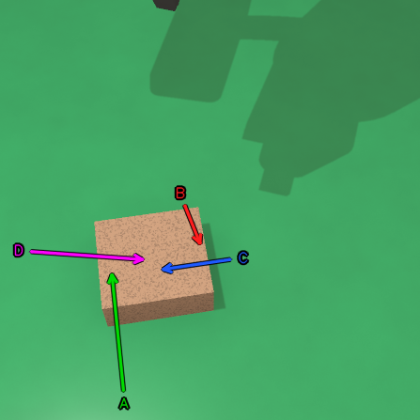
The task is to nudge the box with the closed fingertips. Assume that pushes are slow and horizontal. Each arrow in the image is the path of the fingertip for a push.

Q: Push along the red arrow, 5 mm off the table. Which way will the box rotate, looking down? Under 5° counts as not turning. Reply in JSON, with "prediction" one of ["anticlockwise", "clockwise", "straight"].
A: {"prediction": "clockwise"}
